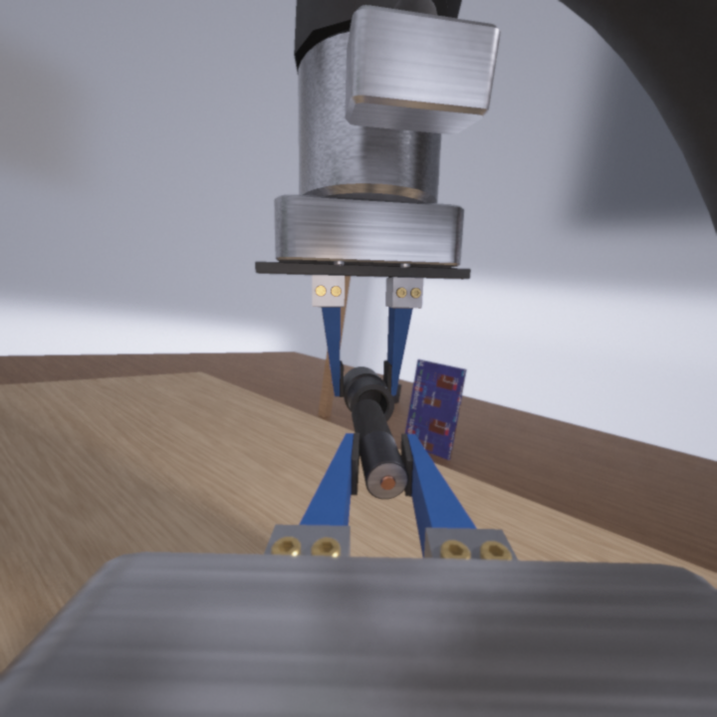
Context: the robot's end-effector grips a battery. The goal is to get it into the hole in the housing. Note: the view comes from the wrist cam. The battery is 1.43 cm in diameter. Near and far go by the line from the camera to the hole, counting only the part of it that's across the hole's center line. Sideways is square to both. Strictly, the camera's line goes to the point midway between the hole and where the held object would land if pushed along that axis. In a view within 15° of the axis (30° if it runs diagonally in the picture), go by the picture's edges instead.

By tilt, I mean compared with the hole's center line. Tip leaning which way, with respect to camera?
Toward the camera.
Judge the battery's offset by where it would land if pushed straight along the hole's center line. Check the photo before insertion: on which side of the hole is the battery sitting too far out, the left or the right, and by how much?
The left, 4.3 mm
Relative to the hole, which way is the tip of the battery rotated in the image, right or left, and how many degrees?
Right, 4 degrees
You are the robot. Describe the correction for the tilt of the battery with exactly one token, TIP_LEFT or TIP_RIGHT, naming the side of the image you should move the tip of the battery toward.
TIP_LEFT
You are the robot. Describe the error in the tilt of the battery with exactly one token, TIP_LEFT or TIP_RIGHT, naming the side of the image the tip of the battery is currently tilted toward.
TIP_RIGHT
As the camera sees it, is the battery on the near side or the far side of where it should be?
the near side
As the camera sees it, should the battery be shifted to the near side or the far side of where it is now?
the far side
